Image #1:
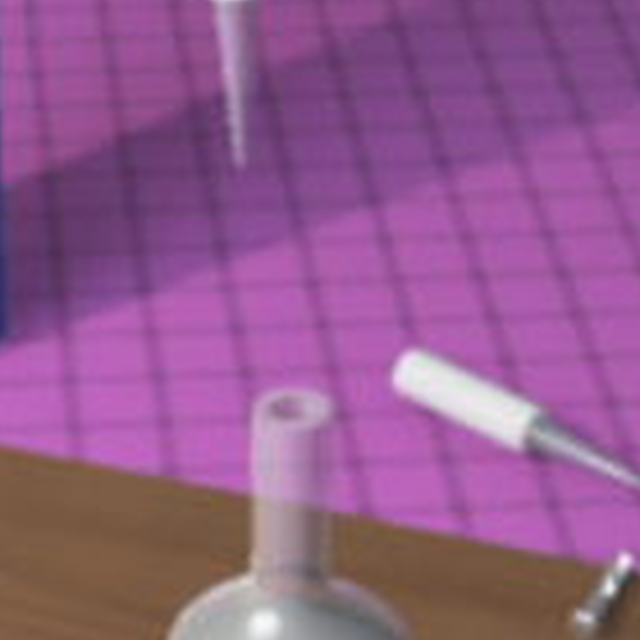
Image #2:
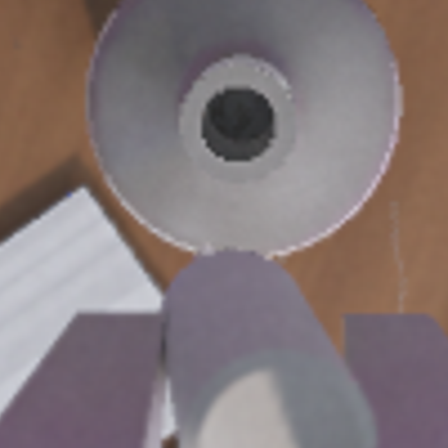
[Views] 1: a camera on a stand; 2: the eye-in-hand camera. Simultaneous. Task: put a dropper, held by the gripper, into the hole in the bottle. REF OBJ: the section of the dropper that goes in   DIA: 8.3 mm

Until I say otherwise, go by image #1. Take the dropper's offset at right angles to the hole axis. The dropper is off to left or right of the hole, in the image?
Left
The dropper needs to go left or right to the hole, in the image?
Right
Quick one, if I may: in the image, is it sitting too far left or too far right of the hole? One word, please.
left
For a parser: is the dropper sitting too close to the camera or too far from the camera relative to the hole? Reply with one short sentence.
It is too far from the camera.
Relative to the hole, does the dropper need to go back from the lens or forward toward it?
Forward toward the lens, 2.4 mm.
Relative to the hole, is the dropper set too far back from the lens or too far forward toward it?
Too far back from the lens, 2.4 mm.
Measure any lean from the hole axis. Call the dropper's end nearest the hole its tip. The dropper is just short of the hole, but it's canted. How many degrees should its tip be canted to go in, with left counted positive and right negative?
+2°
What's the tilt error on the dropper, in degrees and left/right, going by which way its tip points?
2° right
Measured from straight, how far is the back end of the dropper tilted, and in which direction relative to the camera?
5°, toward the camera
